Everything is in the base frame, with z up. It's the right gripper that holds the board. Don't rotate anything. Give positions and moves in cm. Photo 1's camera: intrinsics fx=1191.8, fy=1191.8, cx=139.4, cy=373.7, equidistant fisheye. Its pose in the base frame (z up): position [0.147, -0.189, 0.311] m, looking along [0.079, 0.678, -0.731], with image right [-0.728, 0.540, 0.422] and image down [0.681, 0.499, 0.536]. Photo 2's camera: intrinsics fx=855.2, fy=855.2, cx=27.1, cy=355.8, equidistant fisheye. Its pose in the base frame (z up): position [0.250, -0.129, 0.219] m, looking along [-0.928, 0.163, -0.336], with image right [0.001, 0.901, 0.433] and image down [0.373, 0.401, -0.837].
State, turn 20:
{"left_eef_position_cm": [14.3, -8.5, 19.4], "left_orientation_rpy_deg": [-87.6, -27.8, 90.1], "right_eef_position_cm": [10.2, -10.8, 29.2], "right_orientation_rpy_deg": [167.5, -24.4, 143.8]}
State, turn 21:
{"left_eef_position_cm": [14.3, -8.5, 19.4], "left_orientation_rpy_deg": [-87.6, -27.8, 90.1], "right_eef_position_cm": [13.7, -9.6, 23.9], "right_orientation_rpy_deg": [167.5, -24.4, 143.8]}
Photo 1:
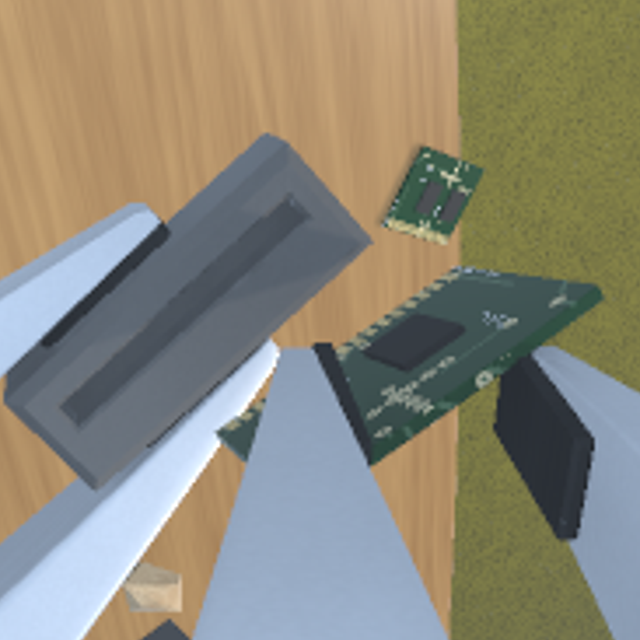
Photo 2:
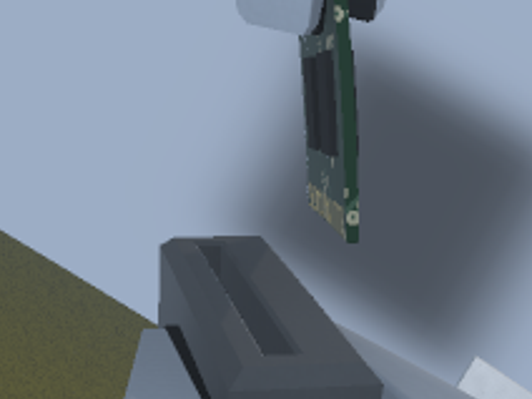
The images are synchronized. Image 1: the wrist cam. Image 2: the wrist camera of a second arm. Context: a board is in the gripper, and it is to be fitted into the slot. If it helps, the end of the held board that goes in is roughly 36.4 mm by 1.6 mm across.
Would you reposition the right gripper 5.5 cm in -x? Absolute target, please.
[8.2, -9.6, 23.9]
